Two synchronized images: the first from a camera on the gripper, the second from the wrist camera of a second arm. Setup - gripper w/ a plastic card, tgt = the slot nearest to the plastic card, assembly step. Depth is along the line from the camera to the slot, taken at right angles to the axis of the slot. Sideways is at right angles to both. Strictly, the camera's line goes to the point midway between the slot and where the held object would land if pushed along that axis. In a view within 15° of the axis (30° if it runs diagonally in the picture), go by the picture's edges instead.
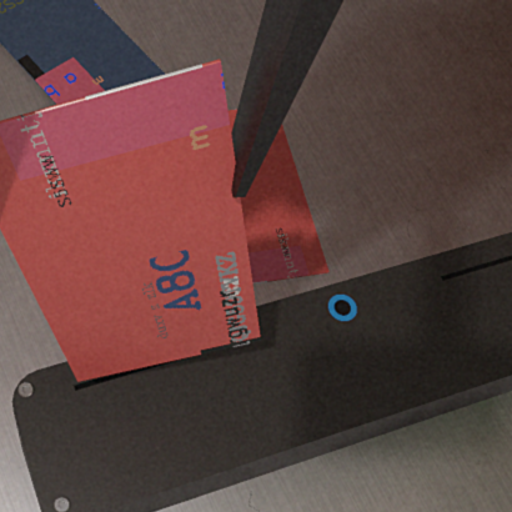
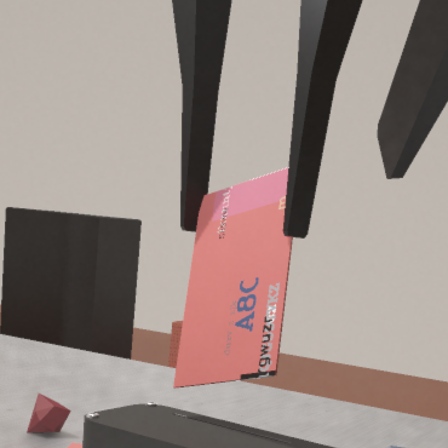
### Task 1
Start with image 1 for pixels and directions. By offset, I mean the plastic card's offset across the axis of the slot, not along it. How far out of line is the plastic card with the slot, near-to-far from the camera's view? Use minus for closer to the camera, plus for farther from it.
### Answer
-5.6 mm
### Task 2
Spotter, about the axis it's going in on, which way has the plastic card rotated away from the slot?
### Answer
Clockwise
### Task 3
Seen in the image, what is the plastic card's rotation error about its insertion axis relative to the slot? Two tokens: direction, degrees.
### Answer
clockwise 12.3
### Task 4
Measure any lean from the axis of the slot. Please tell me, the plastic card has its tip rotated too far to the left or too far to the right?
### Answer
Too far to the right.
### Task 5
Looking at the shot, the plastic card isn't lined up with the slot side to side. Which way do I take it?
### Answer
Left
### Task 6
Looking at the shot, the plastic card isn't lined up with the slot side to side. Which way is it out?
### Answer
Right
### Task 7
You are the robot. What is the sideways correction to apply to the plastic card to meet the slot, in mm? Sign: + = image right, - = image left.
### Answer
-2.6 mm
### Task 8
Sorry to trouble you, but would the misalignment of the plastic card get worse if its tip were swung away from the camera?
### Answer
No
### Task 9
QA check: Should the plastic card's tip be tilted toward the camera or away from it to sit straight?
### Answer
The tip should be tilted 9.9° away from the camera.
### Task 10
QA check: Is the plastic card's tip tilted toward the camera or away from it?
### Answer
The tip is tilted 9.9° toward the camera.
